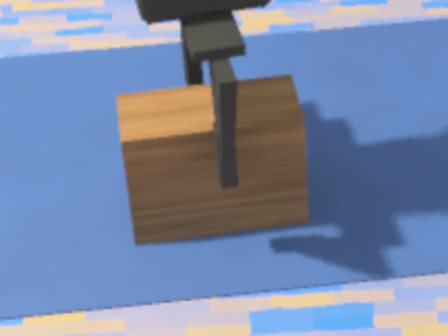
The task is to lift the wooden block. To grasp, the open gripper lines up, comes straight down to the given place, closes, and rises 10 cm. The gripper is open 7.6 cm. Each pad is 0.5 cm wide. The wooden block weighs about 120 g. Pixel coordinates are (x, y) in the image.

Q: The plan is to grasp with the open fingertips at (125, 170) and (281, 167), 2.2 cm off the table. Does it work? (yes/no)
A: no
